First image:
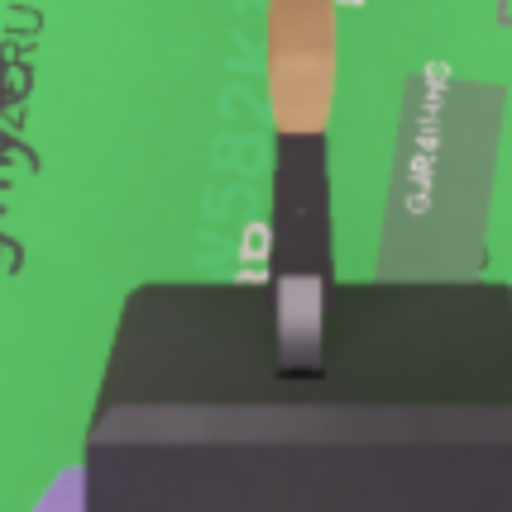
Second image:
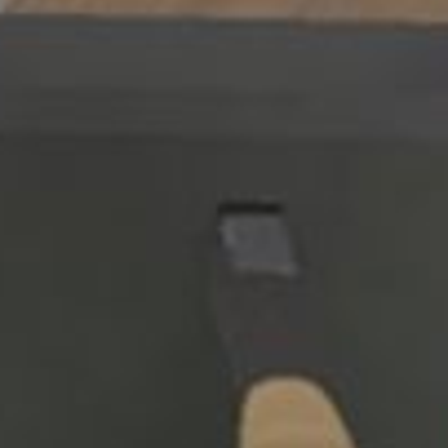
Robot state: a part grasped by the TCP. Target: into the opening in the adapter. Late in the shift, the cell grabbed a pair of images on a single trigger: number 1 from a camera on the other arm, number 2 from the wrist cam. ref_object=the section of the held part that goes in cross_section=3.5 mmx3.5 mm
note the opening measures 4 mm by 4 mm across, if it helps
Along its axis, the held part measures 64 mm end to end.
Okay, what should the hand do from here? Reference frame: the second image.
It's lined up and straight, so push it straight in.

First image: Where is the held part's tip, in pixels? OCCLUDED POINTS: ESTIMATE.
(301, 357)

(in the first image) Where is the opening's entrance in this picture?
(301, 368)

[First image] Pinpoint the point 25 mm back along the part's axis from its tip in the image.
(301, 64)

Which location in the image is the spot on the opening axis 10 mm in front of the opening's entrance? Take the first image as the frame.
(301, 250)

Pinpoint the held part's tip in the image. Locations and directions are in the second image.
(251, 239)

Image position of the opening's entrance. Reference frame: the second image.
(250, 233)

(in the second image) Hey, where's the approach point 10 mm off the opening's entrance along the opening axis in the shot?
(266, 307)

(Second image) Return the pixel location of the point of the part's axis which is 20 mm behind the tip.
(286, 403)

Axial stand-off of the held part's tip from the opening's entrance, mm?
1 mm

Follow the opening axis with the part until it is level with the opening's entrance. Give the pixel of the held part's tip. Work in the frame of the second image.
(250, 233)

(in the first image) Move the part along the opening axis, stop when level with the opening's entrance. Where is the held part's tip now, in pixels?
(301, 368)
